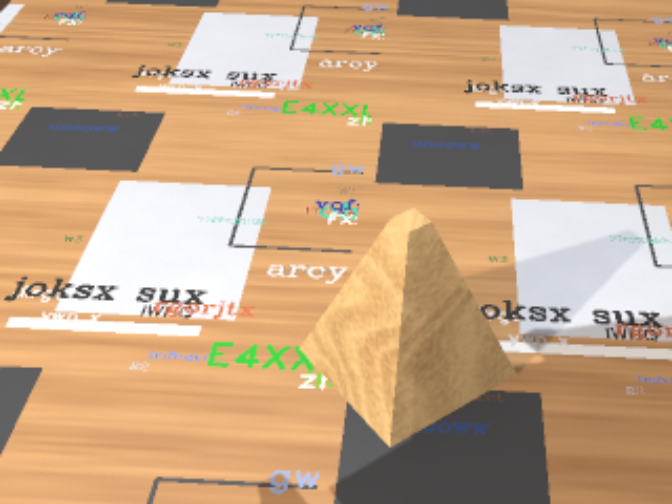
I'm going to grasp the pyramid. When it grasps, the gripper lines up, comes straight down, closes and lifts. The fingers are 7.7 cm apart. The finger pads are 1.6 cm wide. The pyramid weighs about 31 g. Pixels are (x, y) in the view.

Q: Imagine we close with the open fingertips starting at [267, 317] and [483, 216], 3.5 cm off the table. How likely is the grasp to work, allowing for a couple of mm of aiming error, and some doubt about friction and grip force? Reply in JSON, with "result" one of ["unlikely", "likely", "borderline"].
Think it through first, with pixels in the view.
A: Way in: clear.
The fingers overlap it by 1.9 cm from their tips.
Width at the pads: 2.1 cm
Once gripped, the pads press on it about 20° from head-on.
Weight: about 31 g
Center of mass: [408, 324], 0.6 cm horizontally from the middle of where it's gripped
The pads can hold that.
Answer: {"result": "likely"}
